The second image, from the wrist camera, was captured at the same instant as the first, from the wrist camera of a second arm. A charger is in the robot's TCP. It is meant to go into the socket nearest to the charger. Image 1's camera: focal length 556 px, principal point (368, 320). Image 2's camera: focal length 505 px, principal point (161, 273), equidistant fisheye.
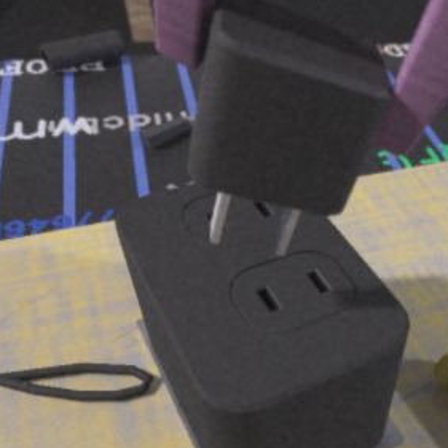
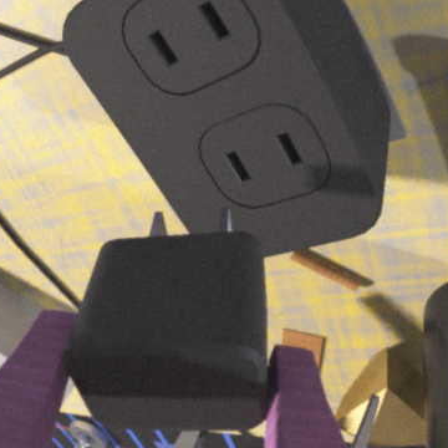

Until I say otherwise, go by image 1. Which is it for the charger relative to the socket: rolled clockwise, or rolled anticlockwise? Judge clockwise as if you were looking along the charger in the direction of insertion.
clockwise
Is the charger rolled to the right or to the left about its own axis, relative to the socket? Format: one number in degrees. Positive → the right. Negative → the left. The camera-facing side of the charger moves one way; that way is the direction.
-24
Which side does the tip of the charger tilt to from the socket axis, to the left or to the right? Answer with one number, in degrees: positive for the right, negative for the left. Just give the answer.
-16
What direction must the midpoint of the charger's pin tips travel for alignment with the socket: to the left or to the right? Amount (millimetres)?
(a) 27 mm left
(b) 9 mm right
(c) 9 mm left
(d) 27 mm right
b
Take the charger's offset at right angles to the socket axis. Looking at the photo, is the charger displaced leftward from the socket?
Yes
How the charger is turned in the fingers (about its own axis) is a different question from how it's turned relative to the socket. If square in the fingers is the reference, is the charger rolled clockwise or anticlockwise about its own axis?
anticlockwise
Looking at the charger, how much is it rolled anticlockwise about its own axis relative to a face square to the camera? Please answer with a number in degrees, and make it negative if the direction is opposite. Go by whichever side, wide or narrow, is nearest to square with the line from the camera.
11
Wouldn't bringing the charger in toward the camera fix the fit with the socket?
No
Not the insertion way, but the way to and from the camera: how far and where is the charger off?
4 mm too close to the camera
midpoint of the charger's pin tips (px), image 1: (247, 240)
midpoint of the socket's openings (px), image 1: (293, 289)
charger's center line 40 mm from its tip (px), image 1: (307, 41)
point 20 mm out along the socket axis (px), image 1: (293, 220)
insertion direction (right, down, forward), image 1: [-0.10, 0.65, 0.75]
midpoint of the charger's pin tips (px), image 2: (194, 221)
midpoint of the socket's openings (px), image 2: (263, 159)
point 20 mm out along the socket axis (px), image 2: (235, 214)
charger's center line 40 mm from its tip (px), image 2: (167, 395)
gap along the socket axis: 18 mm
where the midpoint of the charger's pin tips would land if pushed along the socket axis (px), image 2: (223, 172)
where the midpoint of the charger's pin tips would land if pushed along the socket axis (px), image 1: (252, 303)
